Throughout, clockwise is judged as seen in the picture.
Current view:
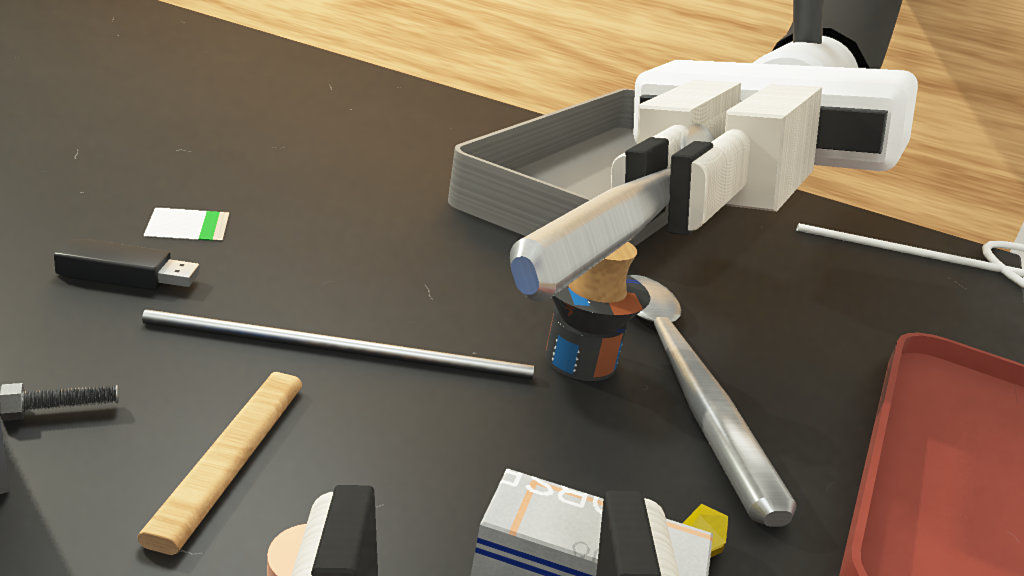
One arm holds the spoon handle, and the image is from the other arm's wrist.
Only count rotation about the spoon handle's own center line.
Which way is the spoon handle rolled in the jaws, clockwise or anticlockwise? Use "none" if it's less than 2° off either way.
Anticlockwise

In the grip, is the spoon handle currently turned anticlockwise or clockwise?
Anticlockwise
